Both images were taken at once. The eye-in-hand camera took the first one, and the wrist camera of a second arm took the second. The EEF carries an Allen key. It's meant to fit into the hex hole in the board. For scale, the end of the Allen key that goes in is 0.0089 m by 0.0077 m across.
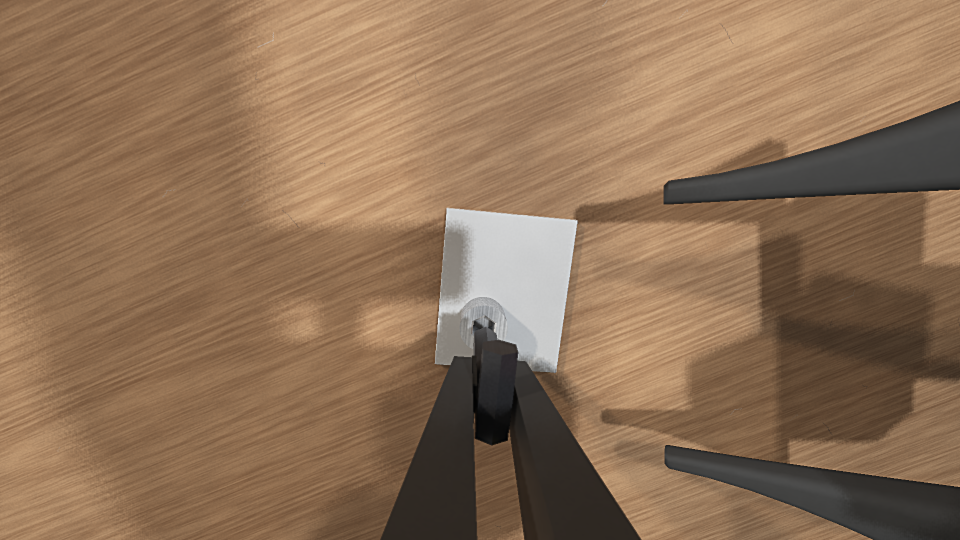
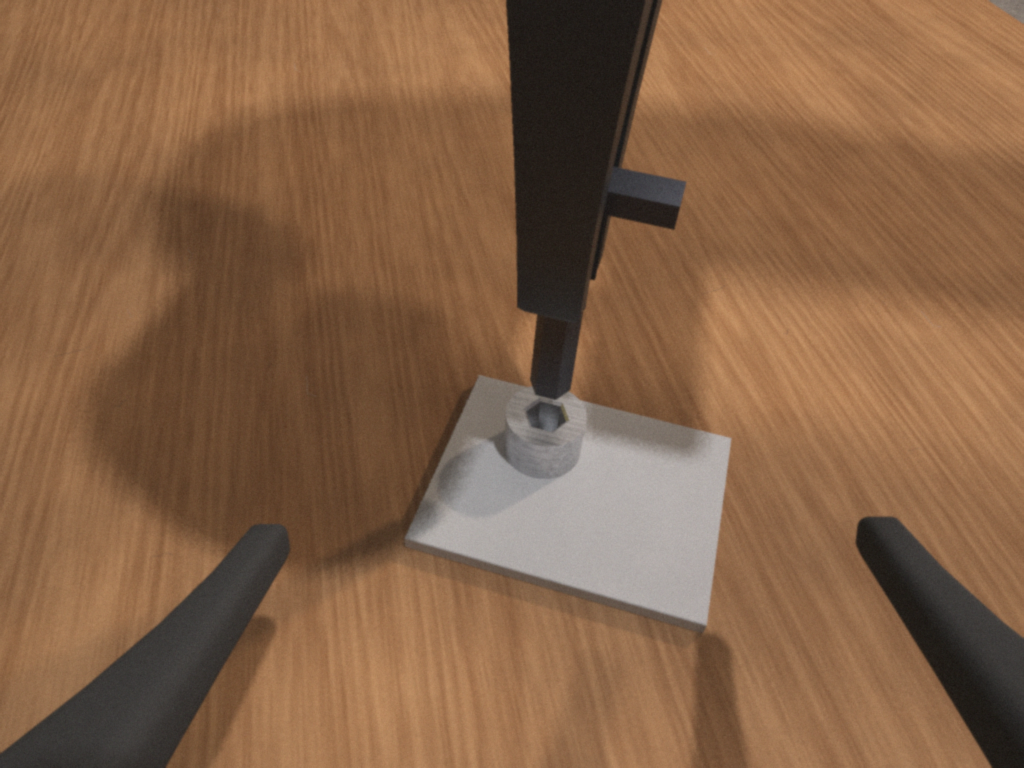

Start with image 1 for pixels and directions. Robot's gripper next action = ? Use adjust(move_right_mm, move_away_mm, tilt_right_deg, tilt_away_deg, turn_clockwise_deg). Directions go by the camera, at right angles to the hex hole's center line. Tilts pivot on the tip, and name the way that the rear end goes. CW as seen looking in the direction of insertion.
adjust(-0.1, 0.0, 0, 0, 0)
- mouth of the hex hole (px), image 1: (483, 328)
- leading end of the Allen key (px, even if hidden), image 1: (484, 338)
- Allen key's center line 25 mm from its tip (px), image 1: (487, 369)
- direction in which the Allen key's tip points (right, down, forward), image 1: [-0.04, -0.21, 0.98]
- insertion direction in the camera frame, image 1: [-0.04, -0.21, 0.98]
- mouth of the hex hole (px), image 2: (546, 414)
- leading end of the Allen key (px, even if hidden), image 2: (549, 386)
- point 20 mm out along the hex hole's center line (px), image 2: (554, 349)
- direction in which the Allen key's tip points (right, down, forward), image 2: [-0.06, 0.68, 0.73]
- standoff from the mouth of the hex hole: 9 mm
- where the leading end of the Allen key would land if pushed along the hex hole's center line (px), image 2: (546, 414)
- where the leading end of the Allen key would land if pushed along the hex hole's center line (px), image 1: (483, 328)
